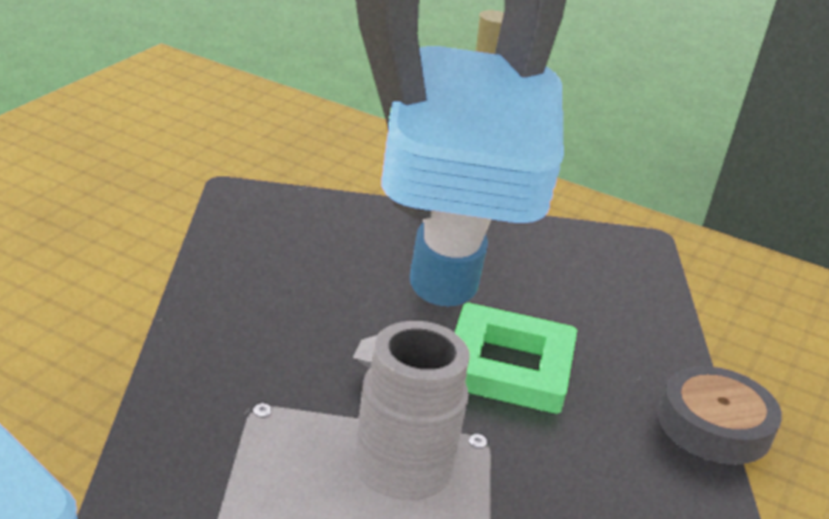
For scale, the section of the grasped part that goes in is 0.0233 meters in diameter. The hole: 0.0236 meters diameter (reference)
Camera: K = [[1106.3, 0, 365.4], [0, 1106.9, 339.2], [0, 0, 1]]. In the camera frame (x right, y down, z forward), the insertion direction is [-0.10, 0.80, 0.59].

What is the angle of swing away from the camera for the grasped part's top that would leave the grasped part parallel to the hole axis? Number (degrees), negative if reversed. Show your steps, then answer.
If it were straight, the grasped part would be seen about 57° from end-on
It's seen about 49° from end-on
Its top leans 57 - 49 = 8° toward the camera, so its leading end points away from the camera
Answer: +8

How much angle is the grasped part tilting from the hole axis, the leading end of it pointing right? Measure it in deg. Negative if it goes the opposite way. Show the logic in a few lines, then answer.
Leading end at (443, 283)
50 mm back along its center line: (467, 162)
If it were straight, that would be at (466, 150)
The difference has a component of 2.9 px right
At about 3.25 px/mm, that's 2.9 / 3.25 = 0.9 mm
Its top leans asin(0.9 / 50) = 1° that way, so its leading end points left
Answer: -1

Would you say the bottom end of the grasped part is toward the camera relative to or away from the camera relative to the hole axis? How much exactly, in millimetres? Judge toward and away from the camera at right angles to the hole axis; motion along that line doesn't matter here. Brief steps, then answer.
Leading end at (443, 283), hole at (422, 348)
Gap along the axis ≈ 31.8 mm
Pushed straight in, it lands at (430, 358)
Its miss has a component of 7.9 px toward the camera
Scale that way ≈ 1.66 px/mm
Offset = 7.9 / 1.66 = 4.8 mm
Answer: toward, 4.8 mm
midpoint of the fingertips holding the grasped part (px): (454, 203)
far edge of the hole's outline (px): (425, 330)
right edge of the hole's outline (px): (454, 354)
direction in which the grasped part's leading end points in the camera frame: [-0.10, 0.70, 0.70]
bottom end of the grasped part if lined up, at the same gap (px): (434, 274)
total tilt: 9 degrees
